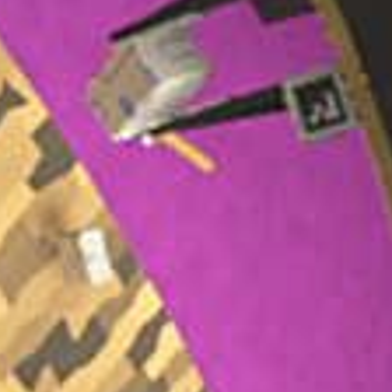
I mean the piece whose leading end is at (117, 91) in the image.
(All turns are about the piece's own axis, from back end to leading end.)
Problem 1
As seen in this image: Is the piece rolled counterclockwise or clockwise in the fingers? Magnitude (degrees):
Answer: 19 degrees counterclockwise

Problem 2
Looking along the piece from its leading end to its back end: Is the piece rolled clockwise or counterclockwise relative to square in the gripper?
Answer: counterclockwise

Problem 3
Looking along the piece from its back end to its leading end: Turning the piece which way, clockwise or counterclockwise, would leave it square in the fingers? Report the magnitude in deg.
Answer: 19 degrees counterclockwise

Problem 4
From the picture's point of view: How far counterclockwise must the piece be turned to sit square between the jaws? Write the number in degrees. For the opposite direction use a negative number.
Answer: -19
